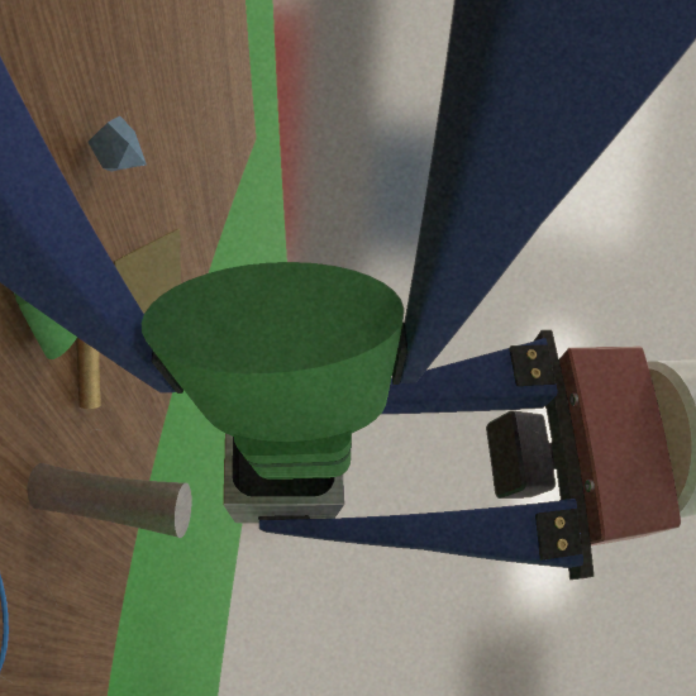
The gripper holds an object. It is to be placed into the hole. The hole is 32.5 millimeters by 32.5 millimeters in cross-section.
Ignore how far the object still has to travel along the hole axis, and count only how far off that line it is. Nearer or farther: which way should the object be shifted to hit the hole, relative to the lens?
Nearer
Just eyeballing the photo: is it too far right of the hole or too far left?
It's too far right.
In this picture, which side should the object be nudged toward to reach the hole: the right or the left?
It should be nudged toward the left.
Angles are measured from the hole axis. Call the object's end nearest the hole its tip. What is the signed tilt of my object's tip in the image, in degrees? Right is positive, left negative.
7°
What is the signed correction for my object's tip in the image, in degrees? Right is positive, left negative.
-7°
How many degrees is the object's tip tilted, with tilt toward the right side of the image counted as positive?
7°
